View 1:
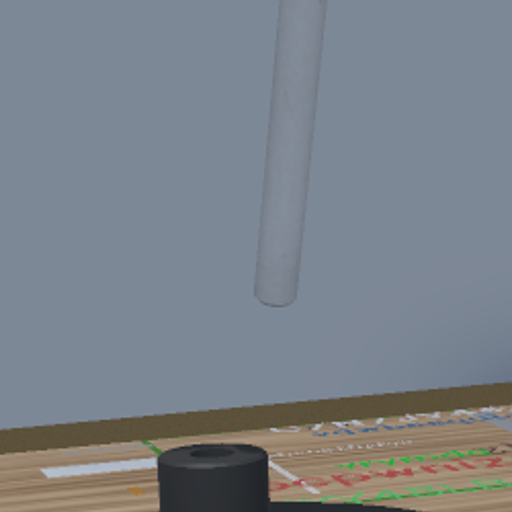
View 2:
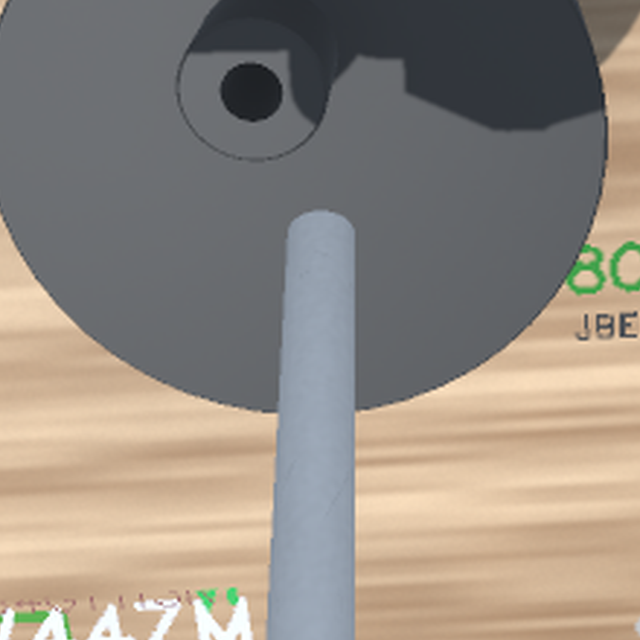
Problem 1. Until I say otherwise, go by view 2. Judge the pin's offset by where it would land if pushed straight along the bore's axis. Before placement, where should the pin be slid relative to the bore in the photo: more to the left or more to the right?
It should be slid more to the left.

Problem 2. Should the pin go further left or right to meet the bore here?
left

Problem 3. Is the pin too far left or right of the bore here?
right

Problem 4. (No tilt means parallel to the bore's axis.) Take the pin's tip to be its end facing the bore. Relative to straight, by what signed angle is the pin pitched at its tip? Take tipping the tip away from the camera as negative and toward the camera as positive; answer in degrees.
+17.9°

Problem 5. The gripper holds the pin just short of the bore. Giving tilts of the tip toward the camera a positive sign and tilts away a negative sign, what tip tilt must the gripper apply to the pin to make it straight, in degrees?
-17.9°

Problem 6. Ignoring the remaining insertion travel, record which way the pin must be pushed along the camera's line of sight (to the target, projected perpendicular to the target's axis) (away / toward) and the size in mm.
Toward, 1.9 mm

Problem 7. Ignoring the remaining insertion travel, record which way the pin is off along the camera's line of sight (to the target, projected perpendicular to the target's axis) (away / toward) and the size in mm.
Away, 1.9 mm

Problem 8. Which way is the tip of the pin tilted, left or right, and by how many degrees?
Left, 8.9 degrees

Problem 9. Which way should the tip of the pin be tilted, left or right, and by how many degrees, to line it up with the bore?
Right, 8.9 degrees

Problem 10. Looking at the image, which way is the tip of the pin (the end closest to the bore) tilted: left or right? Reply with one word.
left
